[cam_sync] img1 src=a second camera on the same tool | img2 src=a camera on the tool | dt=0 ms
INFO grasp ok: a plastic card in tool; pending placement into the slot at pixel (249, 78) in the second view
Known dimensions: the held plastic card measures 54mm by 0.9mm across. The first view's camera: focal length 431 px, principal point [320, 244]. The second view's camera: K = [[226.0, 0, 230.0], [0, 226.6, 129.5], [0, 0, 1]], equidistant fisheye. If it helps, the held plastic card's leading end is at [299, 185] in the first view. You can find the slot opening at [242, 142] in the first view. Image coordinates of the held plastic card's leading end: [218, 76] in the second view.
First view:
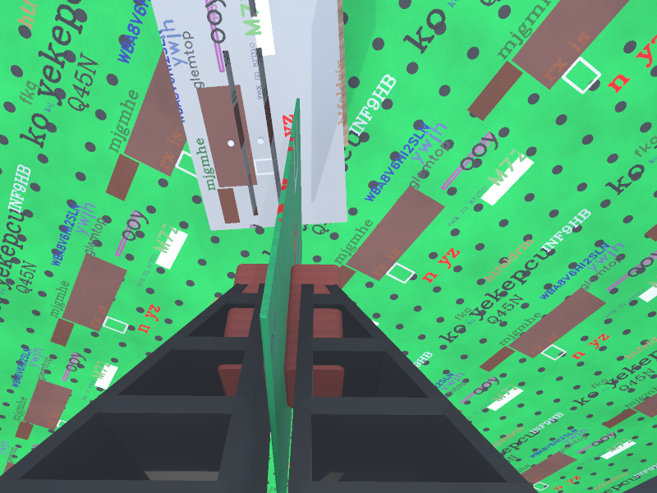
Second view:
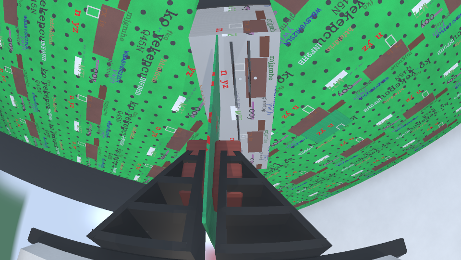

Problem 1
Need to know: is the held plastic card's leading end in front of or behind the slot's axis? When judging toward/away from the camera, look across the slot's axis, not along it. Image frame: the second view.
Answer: in front
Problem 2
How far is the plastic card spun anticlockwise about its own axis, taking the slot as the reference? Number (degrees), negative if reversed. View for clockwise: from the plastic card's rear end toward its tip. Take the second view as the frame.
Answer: -5
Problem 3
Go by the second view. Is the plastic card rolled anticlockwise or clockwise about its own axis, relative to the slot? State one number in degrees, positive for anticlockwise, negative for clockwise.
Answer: -5
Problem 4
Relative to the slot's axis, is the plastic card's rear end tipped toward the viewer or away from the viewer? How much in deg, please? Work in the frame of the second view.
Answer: 0 degrees
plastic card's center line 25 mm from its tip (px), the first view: [295, 228]
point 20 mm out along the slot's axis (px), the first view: [231, 168]
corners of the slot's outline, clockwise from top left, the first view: [222, 53], [228, 52], [258, 213], [253, 214]
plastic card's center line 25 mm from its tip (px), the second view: [216, 109]
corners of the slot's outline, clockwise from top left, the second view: [246, 41], [250, 41], [251, 106], [248, 106]
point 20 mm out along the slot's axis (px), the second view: [251, 100]
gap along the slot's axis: 10.6 mm
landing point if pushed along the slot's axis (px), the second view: [219, 65]
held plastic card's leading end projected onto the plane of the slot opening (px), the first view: [301, 170]
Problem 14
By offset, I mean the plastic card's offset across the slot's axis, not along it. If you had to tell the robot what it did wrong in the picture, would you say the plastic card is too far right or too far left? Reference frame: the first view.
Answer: I'd say it's too far right.
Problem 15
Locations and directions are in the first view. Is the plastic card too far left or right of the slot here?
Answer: right
